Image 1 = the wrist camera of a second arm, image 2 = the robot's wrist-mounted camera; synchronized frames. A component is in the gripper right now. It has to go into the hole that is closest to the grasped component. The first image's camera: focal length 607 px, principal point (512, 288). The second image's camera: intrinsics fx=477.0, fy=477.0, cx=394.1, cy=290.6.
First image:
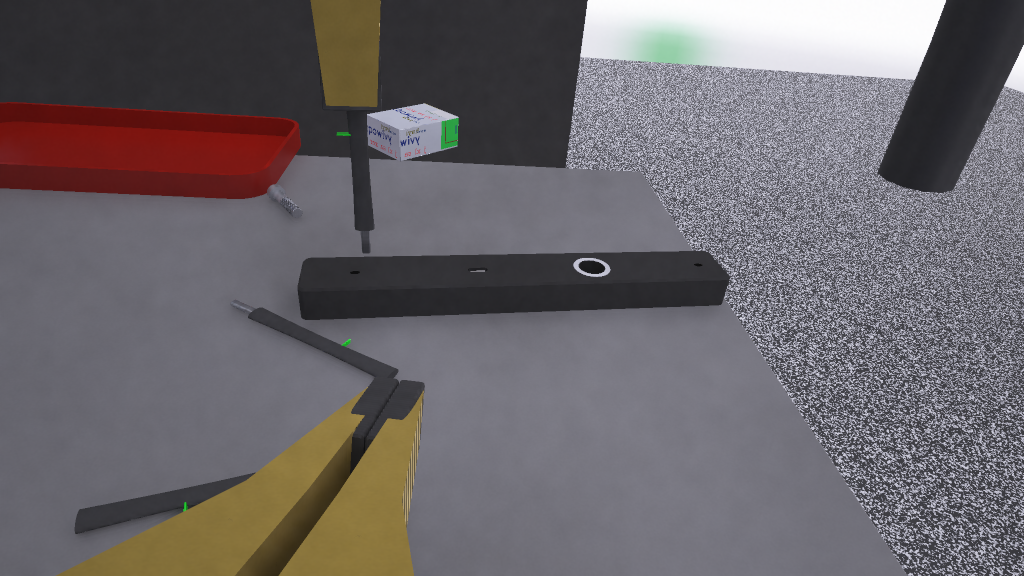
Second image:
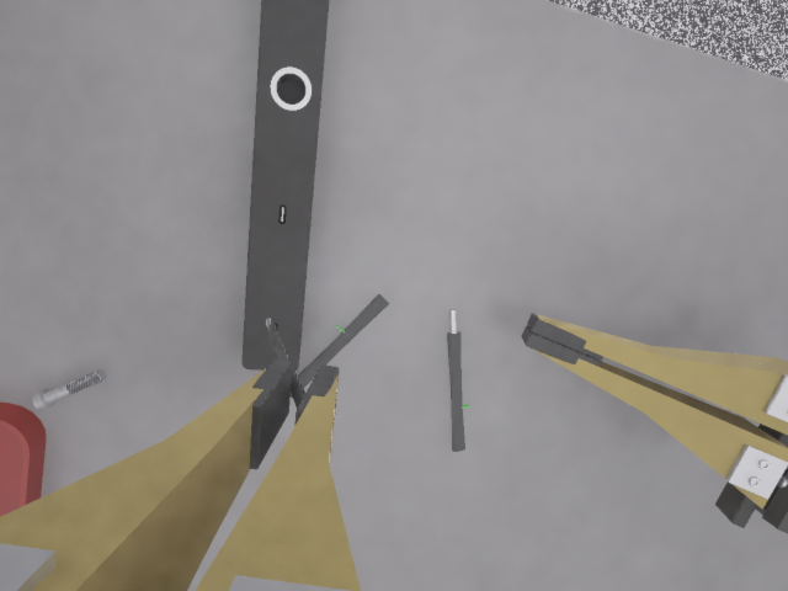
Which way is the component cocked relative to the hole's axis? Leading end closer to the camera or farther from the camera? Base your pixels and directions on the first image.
Farther
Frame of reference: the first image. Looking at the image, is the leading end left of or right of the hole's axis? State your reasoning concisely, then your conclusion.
Leading end at (366, 251), hole at (354, 272)
Gap along the axis ≈ 8.7 mm
Pushed straight in, it lands at (367, 269)
Its miss has a component of 12.7 px right
Scale that way ≈ 2.36 px/mm
Offset = 12.7 / 2.36 = 5.4 mm
=> Right
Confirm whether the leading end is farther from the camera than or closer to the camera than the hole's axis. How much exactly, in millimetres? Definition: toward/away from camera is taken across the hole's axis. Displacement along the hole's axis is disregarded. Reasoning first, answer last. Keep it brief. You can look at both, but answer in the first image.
The first image: leading end at (366, 251), hole at (354, 272)
The second image: leading end at (268, 321), hole at (274, 327)
Let g be the gap along the axis, d the offset away from the first image's camera, and s the offset to the right in the first image
s ≈ 5.4 mm
In the first image it looks 8.5 mm out along the axis: 0.85 g + 0.52 d - 0.01 s = 8.5
In the second image it looks -3.3 mm across the axis (right is positive): -0.97 d - 0.26 s = -3.3
Solving: g = 8.9 mm, d = 2.0 mm
=> 2.0 mm farther
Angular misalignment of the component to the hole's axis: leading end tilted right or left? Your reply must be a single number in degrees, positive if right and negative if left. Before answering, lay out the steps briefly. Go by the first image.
Leading end at (366, 251)
50 mm back along its center line: (359, 152)
If it were straight, that would be at (359, 139)
The difference has a component of 1.6 px left
At about 2.71 px/mm, that's 1.6 / 2.71 = 0.6 mm
Its rear end leans asin(0.6 / 50) = 1° that way, so its leading end points right
=> 1
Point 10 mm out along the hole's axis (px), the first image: (353, 252)
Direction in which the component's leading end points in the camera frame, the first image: [-0.12, 0.70, 0.71]
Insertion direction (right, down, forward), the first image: [-0.08, 0.84, 0.54]
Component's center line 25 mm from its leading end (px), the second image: (276, 340)
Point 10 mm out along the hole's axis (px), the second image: (272, 333)
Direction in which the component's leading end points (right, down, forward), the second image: [-0.36, -0.25, 0.90]
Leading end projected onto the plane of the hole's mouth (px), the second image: (270, 316)
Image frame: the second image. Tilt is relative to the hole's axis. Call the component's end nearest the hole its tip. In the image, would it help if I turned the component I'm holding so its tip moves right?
Yes
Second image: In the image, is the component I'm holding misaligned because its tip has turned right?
No
